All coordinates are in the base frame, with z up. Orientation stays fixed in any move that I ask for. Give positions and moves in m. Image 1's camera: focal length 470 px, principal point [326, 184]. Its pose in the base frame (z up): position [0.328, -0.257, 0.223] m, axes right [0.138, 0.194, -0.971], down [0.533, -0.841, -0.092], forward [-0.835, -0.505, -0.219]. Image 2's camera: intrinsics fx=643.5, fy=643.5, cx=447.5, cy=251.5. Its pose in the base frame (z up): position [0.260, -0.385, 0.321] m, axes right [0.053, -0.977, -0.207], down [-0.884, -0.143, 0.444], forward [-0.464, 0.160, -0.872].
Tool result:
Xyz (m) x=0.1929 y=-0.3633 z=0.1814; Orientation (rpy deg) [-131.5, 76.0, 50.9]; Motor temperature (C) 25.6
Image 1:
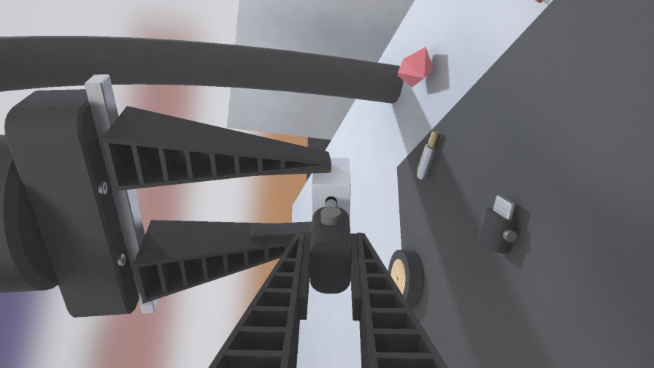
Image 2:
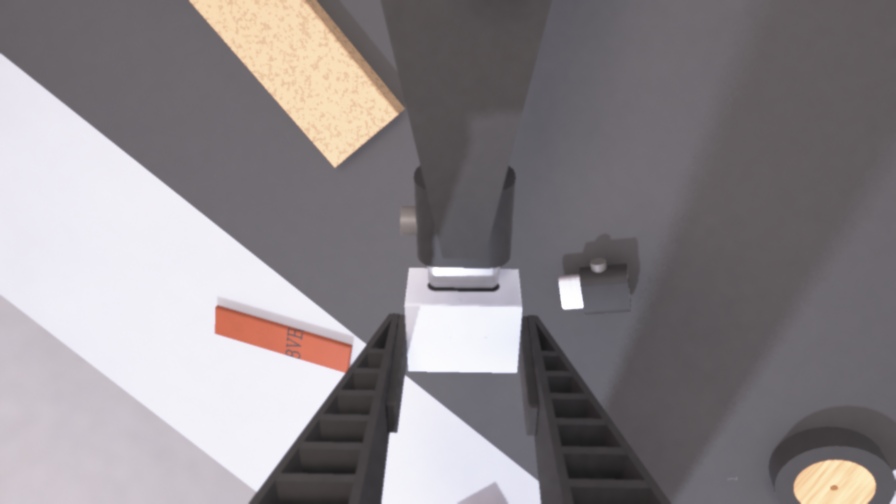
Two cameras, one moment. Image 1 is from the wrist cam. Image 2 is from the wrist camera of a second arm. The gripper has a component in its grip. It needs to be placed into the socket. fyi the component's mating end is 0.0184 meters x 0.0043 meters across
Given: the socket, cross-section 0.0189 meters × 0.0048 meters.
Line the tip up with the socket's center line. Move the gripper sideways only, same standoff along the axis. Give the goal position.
x=0.1929 y=-0.3633 z=0.1814

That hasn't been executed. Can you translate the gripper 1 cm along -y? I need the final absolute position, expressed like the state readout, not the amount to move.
x=0.1929 y=-0.3733 z=0.1814
